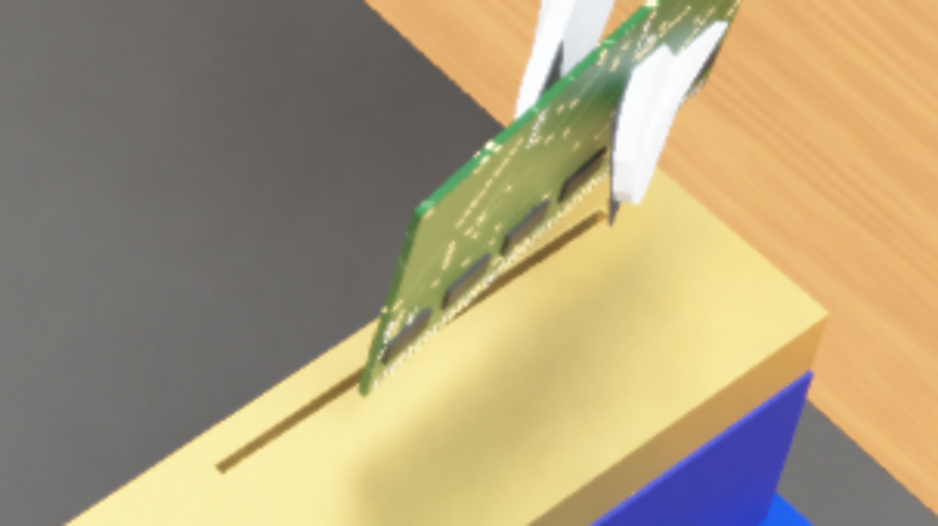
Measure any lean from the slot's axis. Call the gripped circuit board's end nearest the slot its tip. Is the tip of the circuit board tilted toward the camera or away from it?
away

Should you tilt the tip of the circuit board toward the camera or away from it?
toward

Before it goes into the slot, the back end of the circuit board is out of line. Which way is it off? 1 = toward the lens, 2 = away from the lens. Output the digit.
1

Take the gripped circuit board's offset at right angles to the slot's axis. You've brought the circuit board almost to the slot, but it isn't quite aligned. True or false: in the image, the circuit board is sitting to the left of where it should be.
False

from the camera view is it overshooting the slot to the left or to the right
to the right

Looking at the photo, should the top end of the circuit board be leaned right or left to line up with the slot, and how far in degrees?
Left, 5°

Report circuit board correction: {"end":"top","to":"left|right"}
{"end":"top","to":"left"}

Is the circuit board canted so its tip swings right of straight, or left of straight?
Left

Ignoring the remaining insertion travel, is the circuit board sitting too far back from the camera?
Yes.

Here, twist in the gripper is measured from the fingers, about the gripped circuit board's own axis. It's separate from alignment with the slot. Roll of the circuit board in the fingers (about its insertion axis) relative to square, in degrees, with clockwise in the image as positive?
26°

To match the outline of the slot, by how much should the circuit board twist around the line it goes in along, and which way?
Clockwise, 7°.

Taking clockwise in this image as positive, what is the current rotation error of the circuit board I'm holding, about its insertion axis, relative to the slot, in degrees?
-7°
